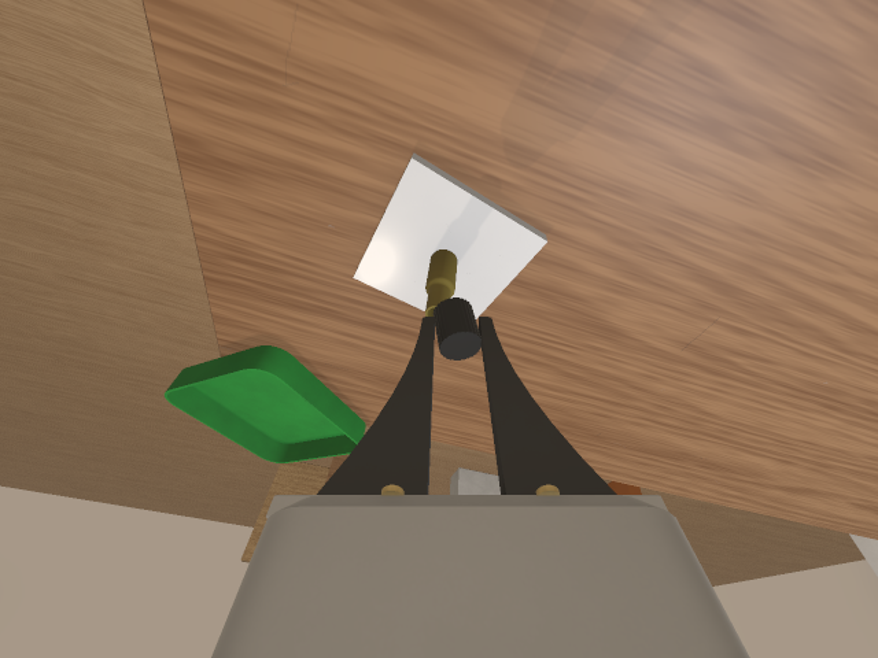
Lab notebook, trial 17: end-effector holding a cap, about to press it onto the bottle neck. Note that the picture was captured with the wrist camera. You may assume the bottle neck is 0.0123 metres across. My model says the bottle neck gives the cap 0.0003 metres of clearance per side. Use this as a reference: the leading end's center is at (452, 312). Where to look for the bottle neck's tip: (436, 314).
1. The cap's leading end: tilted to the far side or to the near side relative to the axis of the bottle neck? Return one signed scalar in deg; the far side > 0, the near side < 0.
-0.4
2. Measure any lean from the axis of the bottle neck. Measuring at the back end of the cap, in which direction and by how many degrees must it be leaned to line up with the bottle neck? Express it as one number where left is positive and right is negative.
+12.5°
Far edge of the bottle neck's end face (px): (436, 323)
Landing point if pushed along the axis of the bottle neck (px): (453, 299)
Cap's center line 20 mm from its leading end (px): (460, 344)
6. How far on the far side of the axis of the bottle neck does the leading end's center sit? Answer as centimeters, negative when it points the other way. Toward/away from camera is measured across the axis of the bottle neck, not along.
-1.16
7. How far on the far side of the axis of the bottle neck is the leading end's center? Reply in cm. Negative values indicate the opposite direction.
-1.16
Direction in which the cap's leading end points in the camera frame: [-0.14, -0.72, 0.68]
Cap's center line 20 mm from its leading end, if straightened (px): (450, 343)
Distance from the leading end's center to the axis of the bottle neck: 1.39 cm
